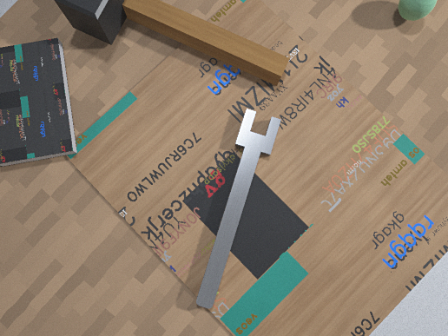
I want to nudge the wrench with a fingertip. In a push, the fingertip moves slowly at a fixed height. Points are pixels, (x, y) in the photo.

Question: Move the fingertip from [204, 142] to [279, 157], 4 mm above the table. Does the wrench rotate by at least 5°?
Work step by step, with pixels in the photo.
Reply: In the photo, it goes mostly right.
The center of mass is at [237, 198].
The push's line passes above the center of mass.
Pushing right, above the center of mass, turns it clockwise.
Answer: Yes
